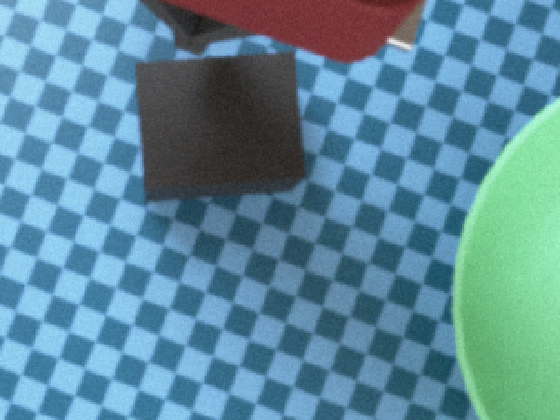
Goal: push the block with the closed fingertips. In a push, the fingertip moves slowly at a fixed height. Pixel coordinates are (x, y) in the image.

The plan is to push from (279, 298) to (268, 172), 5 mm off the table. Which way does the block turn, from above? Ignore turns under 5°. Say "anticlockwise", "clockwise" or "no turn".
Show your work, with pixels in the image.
In the image, it goes mostly up.
The center of mass is at (216, 129). Projected to the push's height, it's at (214, 136).
The push's line passes right of the center of mass.
Pushing up, right of the center of mass, turns it counterclockwise.
Answer: anticlockwise
